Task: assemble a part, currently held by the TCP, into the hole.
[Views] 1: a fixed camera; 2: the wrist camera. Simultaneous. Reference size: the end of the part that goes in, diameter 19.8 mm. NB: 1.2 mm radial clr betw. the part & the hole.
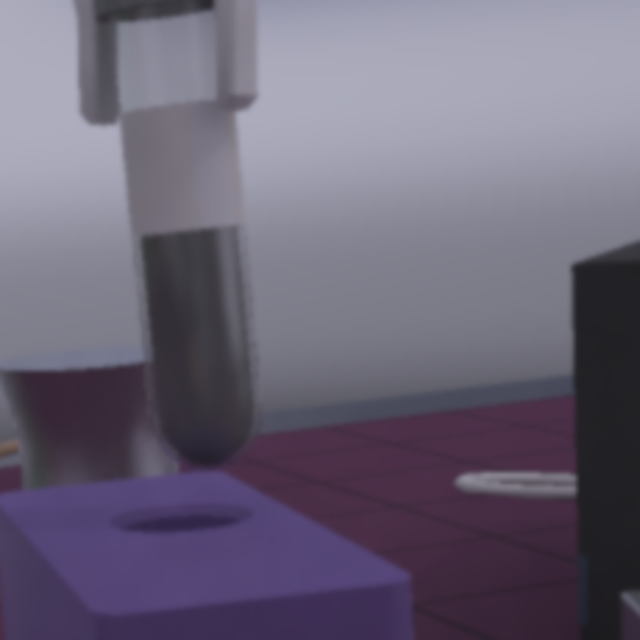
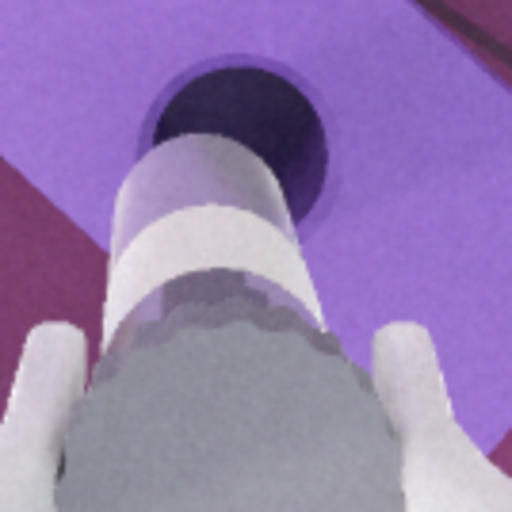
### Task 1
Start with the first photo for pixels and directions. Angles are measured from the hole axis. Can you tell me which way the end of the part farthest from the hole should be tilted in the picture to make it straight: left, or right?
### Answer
Right

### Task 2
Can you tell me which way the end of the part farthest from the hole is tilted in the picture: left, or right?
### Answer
Left

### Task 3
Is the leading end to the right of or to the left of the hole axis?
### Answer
Right

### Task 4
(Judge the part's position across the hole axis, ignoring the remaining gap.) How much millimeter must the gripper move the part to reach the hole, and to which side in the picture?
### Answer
6.0 mm to the left

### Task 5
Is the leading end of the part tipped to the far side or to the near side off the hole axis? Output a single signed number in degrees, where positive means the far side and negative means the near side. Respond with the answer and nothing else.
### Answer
-2

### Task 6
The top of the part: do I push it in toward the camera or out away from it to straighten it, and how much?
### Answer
In toward the camera, 2 degrees
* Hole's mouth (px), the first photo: (180, 517)
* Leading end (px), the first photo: (211, 468)
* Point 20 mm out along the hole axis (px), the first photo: (173, 406)
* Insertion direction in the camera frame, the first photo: [0.09, 0.98, 0.19]
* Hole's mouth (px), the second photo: (239, 159)
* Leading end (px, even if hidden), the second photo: (198, 203)
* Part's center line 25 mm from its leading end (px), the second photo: (204, 262)
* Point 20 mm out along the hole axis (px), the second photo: (240, 197)
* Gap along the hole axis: 8.5 mm
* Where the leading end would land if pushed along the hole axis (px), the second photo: (199, 186)
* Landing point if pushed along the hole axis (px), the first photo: (214, 515)

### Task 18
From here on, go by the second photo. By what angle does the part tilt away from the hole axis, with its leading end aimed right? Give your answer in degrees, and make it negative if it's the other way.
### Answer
-3

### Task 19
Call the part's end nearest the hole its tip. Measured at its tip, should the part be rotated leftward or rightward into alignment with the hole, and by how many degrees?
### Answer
Rightward, 3°
